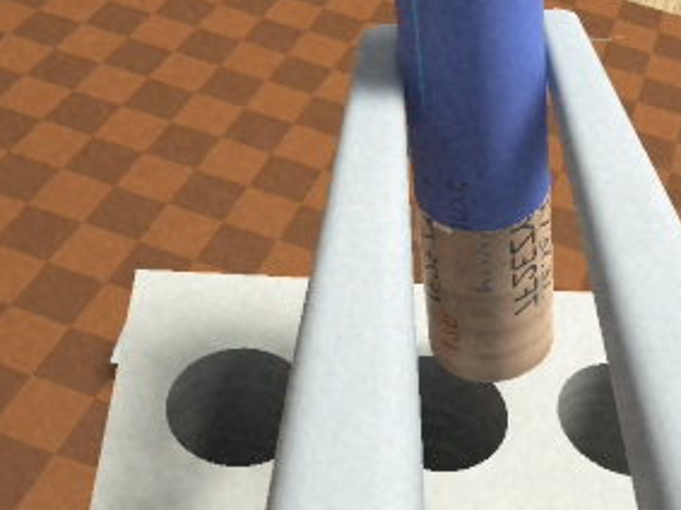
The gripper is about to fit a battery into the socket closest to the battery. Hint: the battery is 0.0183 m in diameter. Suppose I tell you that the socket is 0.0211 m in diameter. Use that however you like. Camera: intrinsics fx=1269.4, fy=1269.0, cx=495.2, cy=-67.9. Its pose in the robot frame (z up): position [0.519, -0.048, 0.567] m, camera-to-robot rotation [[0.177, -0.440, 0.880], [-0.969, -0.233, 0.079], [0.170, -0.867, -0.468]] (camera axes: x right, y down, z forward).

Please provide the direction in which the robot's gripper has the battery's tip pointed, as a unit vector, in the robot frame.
[0.04, -0.21, -0.98]
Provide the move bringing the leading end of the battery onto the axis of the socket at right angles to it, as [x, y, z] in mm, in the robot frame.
[-4.2, 5.1, 0.0]
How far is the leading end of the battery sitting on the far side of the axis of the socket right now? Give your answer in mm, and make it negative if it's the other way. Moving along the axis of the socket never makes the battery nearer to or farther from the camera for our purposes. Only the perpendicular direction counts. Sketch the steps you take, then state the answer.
Tip at [491, 334], socket at [438, 411]
Gap along the axis ≈ 13.3 mm
Pushed straight in, it lands at [476, 398]
Its miss has a component of 21.4 px away from the camera
Scale that way ≈ 5.33 px/mm
Offset = 21.4 / 5.33 = 4.0 mm
So: 4.0
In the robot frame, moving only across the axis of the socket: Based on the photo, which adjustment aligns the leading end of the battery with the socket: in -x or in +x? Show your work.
Move right ≈ -5.2 mm, along [0.03, -1.00, 0.00]
Move away from the camera ≈ -4.0 mm, along [1.00, 0.03, 0.00]
x: -5.2 × 0.03 + -4.0 × 1.0 = -4.2 mm
So: -x
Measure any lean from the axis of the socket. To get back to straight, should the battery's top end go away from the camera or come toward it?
Away
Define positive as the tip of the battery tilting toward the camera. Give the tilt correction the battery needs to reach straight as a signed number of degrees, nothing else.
2
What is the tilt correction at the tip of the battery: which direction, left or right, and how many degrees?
Left, 12°
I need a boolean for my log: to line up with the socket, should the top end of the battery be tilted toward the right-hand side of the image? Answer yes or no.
yes
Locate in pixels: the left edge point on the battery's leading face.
[430, 329]
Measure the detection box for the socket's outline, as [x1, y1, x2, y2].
[367, 355, 508, 471]
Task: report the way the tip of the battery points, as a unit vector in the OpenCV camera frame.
[0.05, 0.88, 0.48]
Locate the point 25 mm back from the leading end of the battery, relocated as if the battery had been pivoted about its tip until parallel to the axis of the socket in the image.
[522, 202]
